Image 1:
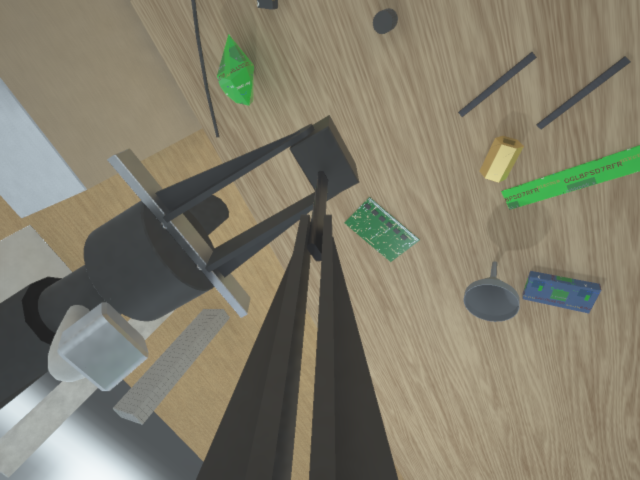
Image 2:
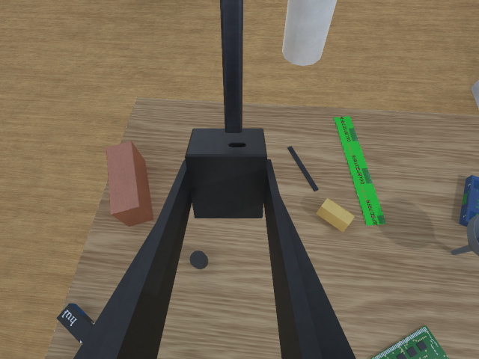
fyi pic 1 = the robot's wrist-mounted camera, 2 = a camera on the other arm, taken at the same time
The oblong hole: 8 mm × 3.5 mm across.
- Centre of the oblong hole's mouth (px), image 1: [323, 177]
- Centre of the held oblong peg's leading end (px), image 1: [323, 177]
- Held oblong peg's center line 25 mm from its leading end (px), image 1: [321, 193]
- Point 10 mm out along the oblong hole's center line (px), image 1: [322, 182]
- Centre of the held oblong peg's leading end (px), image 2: [233, 131]
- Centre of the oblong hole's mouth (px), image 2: [237, 144]
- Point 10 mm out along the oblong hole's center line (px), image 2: [237, 125]
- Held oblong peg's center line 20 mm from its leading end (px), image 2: [232, 87]
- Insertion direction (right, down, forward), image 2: [0.00, 0.77, 0.63]
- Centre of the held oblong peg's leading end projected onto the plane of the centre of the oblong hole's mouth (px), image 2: [233, 143]
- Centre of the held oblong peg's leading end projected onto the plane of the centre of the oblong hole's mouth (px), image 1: [323, 173]
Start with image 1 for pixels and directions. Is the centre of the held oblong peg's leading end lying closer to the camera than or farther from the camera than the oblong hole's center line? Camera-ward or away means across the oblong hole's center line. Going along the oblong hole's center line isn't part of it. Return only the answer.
Closer
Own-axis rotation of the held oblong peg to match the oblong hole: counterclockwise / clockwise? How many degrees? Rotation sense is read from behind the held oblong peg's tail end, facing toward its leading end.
0 degrees
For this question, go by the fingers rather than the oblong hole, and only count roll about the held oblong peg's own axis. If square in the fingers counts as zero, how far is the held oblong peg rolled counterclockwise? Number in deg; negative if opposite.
30
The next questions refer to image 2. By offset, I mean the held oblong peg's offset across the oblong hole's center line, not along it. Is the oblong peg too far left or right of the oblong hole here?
left
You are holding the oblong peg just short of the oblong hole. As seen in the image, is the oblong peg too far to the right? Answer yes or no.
No
